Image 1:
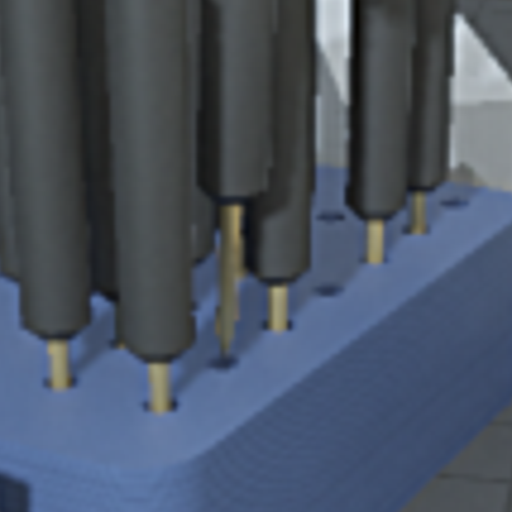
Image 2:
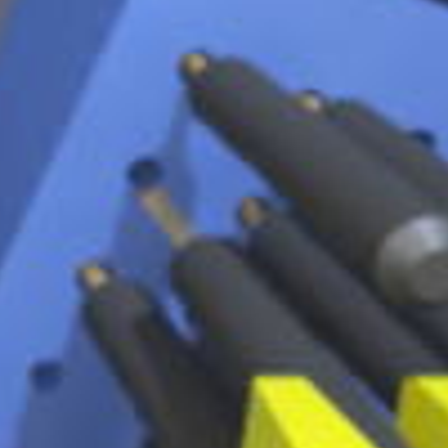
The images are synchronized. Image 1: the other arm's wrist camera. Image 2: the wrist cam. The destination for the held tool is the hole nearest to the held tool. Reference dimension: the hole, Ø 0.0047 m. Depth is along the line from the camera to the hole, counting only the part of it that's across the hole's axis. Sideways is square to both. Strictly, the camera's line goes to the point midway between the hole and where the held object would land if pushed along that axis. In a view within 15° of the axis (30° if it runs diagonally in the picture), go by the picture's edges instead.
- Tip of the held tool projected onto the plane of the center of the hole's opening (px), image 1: [224, 358]
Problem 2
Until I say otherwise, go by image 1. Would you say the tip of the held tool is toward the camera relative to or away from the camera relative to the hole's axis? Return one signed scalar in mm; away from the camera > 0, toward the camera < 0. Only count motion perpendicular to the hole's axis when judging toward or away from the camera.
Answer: 1.5
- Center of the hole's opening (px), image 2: [144, 174]
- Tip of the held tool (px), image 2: [144, 185]
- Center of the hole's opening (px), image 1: [222, 363]
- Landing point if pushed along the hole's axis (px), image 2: [143, 185]
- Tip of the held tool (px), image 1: [224, 357]
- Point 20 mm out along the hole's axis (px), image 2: [208, 247]
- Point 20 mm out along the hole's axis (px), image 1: [219, 217]
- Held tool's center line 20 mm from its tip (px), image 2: [197, 256]
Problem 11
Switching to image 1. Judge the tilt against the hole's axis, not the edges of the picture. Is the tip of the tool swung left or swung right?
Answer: It's swung left.
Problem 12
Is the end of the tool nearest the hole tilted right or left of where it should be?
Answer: left
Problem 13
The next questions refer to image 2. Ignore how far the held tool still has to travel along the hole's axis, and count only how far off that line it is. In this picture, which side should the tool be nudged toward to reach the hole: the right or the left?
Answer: It should be nudged toward the right.
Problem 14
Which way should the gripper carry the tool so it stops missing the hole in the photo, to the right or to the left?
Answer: It should carry it to the right.
